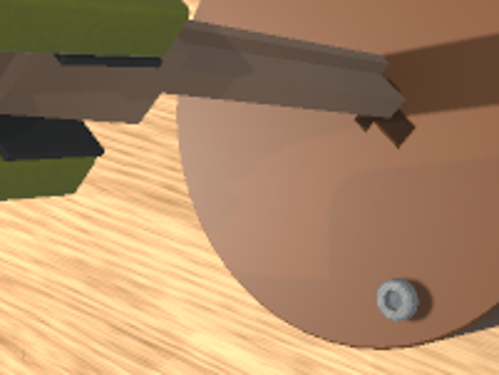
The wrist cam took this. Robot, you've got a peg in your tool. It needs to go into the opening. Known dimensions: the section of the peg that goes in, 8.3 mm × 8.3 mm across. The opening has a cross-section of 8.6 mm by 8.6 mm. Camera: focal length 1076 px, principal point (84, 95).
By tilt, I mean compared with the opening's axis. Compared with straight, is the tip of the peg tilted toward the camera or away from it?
The tip is tilted 2.5° away from the camera.

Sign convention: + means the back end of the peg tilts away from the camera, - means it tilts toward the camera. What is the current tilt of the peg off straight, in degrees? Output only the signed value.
-2.5

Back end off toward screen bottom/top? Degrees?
Toward screen top, 2.8°

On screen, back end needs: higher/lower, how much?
Lower, 2.8°

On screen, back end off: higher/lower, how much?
Higher, 2.8°

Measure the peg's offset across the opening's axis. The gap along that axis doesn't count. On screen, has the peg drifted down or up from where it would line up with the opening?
Up

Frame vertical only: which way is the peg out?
Toward the top

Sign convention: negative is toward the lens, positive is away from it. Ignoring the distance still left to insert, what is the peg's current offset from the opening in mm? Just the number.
1.3

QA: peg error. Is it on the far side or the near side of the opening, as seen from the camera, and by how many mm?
Far side, 1.3 mm

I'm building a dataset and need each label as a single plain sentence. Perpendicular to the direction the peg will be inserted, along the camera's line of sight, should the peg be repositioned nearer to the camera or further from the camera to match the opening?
It should be repositioned nearer to the camera.
